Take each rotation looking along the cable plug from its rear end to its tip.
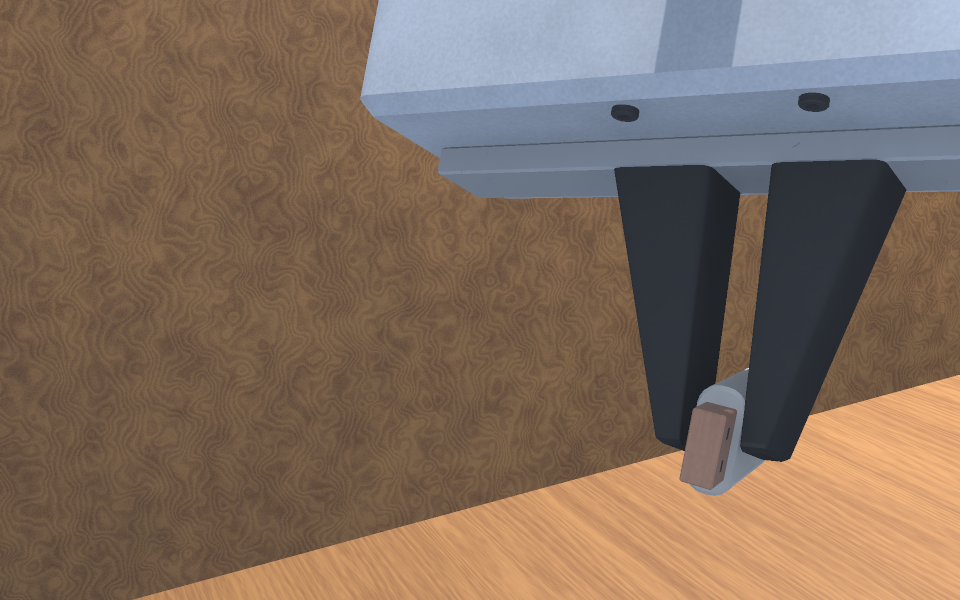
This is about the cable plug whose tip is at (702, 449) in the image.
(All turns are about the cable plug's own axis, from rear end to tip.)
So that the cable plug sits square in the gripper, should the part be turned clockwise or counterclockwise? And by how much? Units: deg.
clockwise, 11°
